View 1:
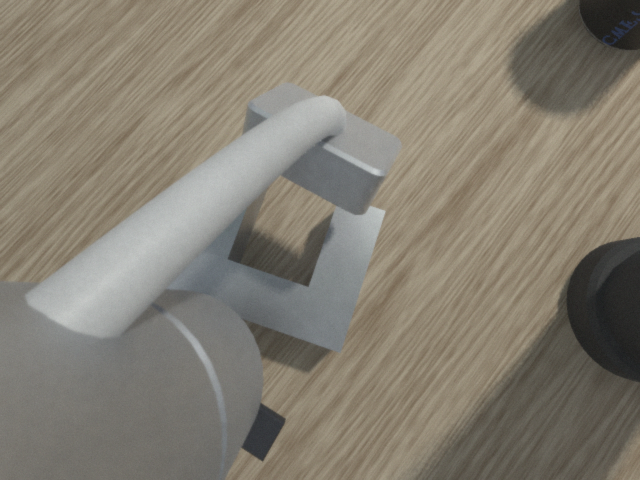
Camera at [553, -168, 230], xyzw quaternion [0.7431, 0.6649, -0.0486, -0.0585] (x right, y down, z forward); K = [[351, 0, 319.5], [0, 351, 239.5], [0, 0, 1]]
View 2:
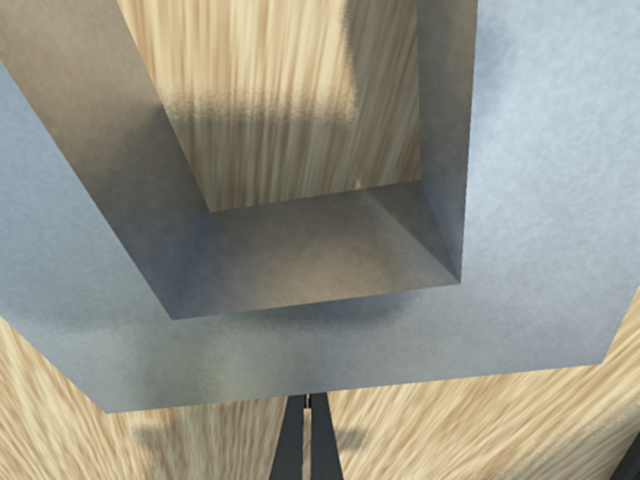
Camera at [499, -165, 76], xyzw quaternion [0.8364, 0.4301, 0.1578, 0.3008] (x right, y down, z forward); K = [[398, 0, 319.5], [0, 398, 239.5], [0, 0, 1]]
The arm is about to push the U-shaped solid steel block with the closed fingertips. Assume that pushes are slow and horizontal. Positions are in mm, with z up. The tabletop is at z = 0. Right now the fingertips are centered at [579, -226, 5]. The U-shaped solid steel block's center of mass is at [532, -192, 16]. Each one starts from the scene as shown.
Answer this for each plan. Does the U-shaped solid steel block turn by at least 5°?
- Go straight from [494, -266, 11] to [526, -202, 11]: No.
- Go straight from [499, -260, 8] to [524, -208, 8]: No.
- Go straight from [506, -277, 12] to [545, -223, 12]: Yes.
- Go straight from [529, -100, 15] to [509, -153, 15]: Yes.
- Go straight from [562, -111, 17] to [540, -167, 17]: No.
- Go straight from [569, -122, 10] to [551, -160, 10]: No.
